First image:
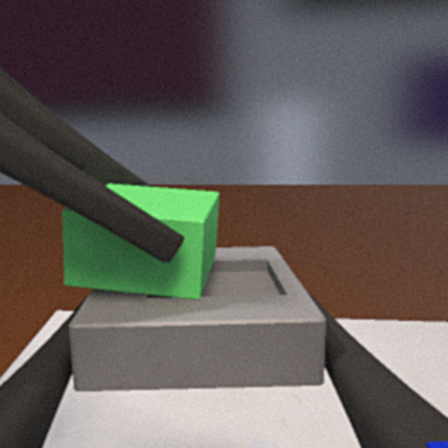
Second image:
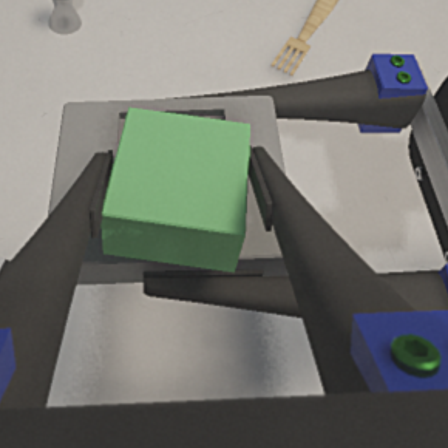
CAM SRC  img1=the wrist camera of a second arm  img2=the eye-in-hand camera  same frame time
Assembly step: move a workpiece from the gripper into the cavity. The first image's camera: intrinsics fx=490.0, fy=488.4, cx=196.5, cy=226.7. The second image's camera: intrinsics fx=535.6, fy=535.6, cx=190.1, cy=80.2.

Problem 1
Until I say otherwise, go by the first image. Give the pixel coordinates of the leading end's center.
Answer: [147, 269]

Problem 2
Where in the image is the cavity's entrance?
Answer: [214, 276]

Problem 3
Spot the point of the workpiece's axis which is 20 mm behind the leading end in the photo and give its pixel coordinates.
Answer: [149, 201]

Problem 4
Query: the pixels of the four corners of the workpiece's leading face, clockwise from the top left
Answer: [66, 285], [109, 246], [214, 255], [198, 299]

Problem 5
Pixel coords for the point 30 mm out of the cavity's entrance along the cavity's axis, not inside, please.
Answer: [212, 173]

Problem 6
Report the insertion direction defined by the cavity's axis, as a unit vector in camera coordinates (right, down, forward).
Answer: [0.02, 0.98, 0.18]

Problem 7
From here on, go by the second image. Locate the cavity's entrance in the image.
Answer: [172, 155]

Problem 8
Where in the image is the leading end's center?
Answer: [177, 206]

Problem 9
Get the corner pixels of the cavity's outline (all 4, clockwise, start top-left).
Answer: [118, 112], [224, 108], [234, 205], [112, 209]

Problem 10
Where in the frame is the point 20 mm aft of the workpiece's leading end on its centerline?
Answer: [181, 166]

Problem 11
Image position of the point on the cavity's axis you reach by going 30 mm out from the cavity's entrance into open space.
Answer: [169, 96]

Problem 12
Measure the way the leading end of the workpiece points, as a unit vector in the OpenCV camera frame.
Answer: [-0.08, 0.70, 0.71]

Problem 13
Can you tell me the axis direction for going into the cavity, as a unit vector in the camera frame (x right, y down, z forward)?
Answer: [0.00, 0.65, 0.76]

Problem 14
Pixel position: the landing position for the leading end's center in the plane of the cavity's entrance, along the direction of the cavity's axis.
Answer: [177, 211]

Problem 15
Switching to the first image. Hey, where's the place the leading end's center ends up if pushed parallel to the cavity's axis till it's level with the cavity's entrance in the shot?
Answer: [148, 279]

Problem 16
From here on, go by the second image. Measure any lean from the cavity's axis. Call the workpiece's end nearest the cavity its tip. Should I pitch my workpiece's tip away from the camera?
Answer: Yes.

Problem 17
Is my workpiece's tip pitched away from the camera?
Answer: No.

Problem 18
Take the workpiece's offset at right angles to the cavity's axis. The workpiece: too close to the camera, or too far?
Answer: Too close

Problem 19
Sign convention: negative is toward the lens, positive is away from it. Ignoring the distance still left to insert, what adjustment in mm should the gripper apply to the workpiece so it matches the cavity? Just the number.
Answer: 19.2

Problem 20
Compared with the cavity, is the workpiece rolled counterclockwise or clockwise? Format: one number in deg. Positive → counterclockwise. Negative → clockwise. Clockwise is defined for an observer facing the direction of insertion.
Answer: -8.7

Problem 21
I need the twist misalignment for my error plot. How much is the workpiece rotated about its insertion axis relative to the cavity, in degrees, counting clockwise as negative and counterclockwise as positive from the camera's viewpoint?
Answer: -8.7°

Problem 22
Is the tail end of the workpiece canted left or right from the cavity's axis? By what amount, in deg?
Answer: Right, 5.3 deg

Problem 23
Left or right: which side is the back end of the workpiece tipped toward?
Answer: Right

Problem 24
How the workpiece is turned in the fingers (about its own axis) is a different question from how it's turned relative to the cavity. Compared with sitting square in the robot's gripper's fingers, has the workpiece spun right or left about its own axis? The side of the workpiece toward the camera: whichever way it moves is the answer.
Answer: Left
